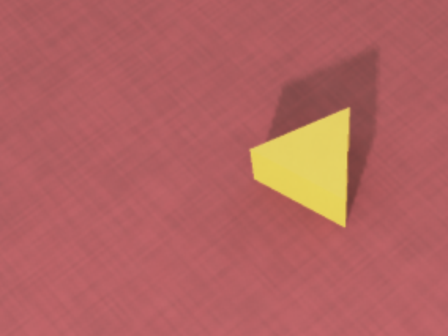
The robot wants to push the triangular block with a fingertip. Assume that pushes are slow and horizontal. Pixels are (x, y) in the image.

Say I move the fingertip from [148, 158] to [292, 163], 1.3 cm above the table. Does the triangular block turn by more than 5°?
No
